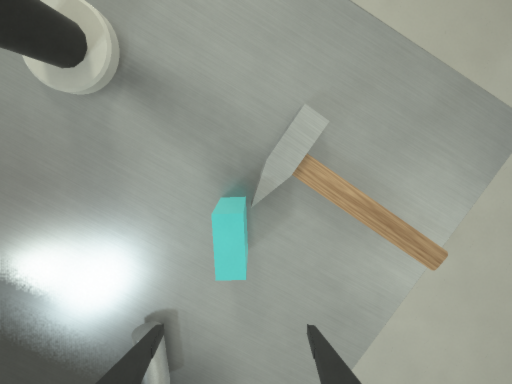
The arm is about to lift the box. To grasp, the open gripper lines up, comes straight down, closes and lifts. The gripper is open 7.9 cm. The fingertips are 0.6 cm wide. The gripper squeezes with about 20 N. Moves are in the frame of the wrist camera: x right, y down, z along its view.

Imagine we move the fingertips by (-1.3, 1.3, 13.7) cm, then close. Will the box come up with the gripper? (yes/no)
no
